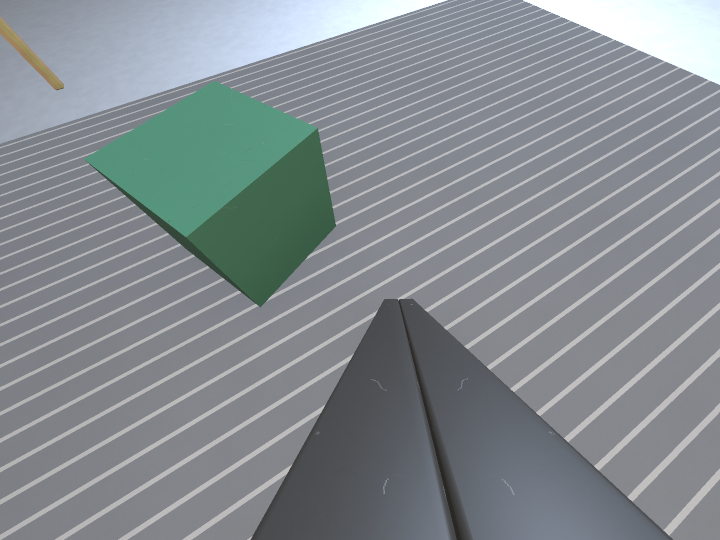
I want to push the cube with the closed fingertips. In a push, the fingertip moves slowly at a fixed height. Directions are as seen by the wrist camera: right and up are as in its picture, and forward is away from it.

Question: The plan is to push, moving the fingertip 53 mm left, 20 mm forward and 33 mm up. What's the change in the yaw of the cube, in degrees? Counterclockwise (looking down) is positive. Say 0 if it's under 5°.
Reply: 0

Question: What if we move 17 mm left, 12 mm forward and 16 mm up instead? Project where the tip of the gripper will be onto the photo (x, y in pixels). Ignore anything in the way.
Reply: (350, 270)
